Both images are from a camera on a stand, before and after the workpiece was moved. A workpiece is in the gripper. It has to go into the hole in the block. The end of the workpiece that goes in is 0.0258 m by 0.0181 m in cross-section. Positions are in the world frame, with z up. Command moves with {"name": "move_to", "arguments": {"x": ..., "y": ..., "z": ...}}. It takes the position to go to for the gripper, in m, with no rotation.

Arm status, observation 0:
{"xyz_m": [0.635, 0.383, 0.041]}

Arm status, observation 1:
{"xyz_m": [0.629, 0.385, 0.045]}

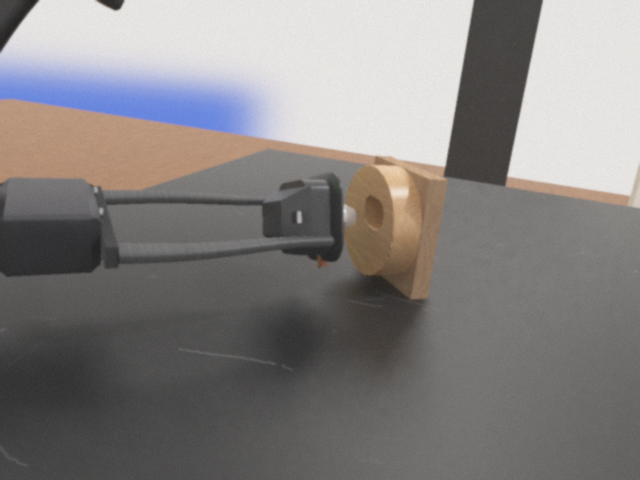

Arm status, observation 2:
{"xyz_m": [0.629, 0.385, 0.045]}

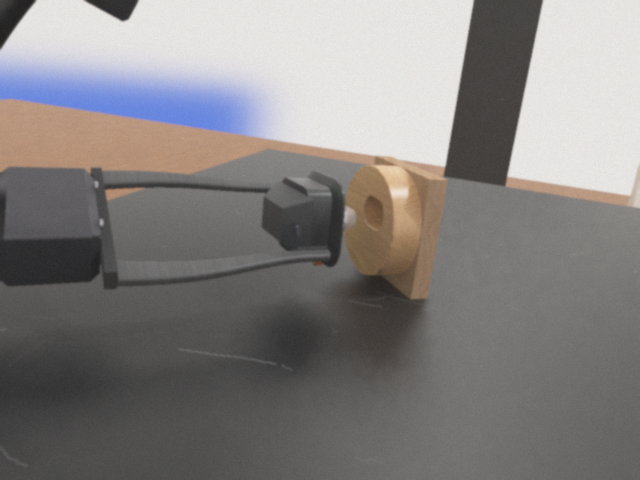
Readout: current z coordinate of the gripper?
0.045

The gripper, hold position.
{"name": "move_to", "arguments": {"x": 0.629, "y": 0.385, "z": 0.045}}
